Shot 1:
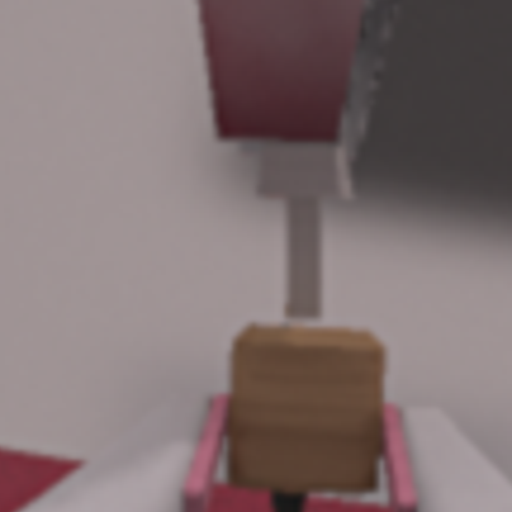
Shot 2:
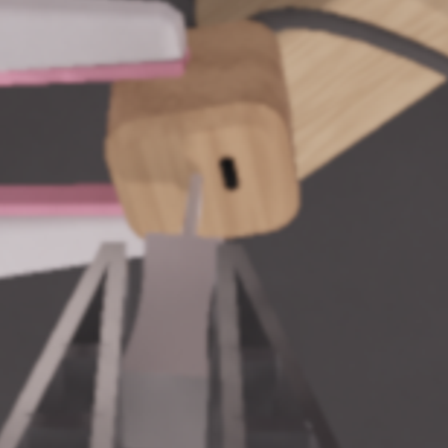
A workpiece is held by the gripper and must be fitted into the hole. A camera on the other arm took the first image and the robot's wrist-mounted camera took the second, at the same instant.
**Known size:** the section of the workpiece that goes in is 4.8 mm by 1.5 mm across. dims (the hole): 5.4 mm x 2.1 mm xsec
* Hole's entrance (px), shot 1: [297, 326]
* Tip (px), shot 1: [303, 319]
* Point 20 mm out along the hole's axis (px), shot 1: [305, 178]
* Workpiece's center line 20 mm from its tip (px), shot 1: [304, 166]
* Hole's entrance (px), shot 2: [229, 173]
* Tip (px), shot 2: [196, 188]
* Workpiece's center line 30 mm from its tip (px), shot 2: [169, 365]
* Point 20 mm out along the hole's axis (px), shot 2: [231, 288]
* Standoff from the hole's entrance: 0.10 cm
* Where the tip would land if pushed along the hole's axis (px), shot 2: [196, 183]
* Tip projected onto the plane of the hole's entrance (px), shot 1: [303, 327]

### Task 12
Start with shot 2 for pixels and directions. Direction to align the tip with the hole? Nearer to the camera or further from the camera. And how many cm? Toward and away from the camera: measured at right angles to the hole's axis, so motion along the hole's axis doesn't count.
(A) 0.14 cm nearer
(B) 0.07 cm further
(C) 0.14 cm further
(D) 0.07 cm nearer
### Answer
A

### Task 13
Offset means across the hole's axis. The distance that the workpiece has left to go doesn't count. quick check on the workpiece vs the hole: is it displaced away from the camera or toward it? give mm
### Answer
away from the camera, 1.4 mm

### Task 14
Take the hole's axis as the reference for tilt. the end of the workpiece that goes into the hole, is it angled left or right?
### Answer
right

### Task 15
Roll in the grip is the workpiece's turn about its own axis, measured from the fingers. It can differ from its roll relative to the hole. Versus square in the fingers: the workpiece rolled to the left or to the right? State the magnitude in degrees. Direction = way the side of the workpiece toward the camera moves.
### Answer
0°

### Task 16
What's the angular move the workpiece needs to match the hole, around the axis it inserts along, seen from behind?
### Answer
13 degrees counterclockwise

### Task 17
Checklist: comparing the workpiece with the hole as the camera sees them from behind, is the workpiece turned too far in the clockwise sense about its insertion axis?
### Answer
Yes

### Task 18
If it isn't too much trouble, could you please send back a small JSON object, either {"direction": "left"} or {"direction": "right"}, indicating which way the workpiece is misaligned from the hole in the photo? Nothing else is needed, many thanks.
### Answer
{"direction": "left"}

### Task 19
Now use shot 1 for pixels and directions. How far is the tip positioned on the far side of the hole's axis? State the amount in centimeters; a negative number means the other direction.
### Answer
-0.41

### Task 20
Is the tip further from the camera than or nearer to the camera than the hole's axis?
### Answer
Nearer
